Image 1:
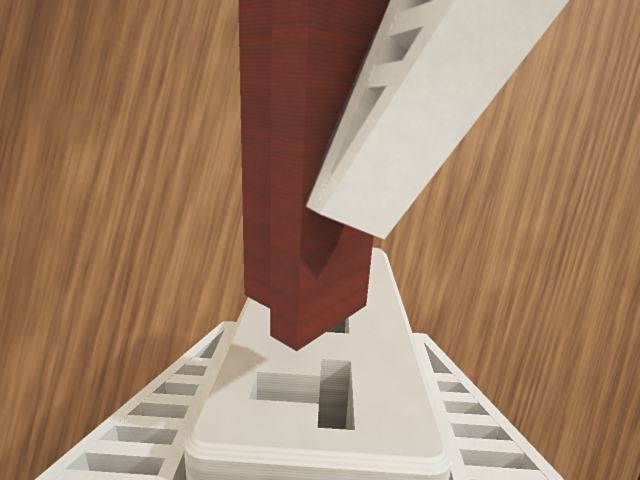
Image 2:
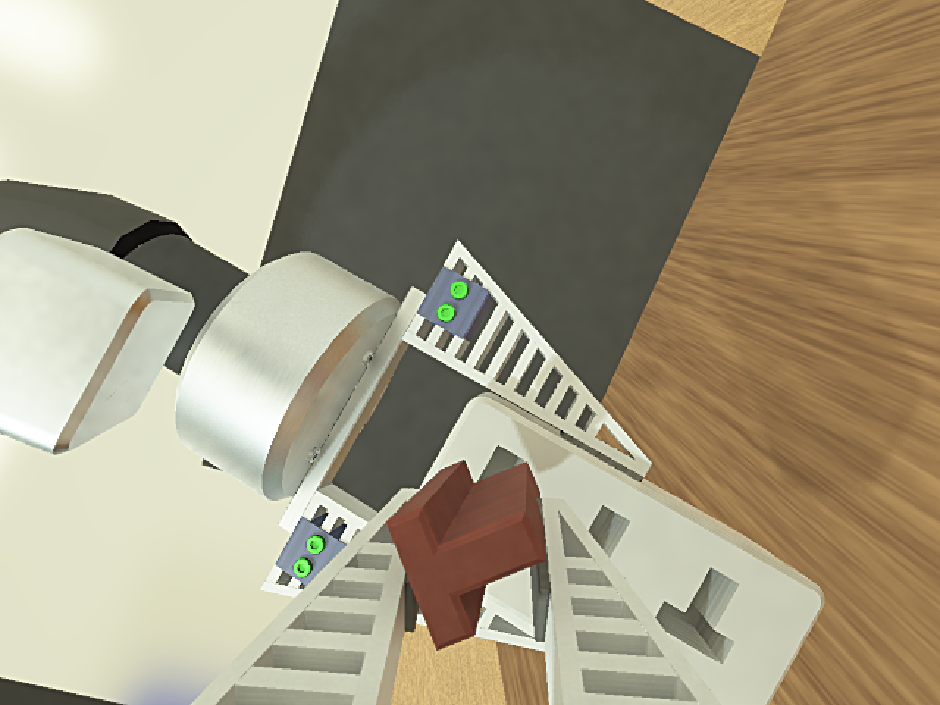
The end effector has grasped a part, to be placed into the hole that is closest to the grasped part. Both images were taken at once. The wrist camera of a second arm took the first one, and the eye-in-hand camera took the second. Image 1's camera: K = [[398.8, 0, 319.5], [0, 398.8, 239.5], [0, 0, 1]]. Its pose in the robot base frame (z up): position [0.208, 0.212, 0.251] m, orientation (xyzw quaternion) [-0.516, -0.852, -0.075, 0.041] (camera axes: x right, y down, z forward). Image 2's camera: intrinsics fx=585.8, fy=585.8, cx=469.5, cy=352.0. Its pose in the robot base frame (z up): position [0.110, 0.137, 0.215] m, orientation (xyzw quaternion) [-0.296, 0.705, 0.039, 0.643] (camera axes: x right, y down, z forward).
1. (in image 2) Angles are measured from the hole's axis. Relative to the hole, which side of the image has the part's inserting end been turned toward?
Right
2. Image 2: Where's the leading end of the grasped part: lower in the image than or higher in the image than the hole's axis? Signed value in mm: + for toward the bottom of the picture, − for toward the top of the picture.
-2
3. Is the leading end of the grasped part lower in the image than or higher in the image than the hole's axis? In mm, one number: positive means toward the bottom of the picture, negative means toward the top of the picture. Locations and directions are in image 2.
-2
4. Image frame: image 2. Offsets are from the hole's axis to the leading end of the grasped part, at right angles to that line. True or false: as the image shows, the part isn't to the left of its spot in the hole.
True
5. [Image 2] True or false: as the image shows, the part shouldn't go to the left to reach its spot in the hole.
False
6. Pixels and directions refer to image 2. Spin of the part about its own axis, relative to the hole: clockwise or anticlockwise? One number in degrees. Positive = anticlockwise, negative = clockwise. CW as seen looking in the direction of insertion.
-37.5
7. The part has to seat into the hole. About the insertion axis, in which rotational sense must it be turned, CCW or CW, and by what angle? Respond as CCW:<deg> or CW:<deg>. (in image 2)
CCW:37.5
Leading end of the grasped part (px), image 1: (294, 310)
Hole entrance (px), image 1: (302, 388)
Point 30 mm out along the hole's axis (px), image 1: (307, 259)
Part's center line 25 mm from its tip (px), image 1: (297, 188)
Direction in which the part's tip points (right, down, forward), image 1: [-0.05, 0.93, 0.36]
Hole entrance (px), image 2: (492, 485)
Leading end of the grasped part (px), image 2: (495, 491)
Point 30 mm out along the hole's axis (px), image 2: (489, 509)
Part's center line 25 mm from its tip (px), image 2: (488, 512)
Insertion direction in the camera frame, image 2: [0.07, 0.04, 1.00]
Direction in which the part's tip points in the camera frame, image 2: [0.10, 0.06, 0.99]
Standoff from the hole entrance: 19 mm
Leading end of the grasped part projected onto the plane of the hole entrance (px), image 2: (497, 478)
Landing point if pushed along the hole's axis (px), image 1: (291, 387)
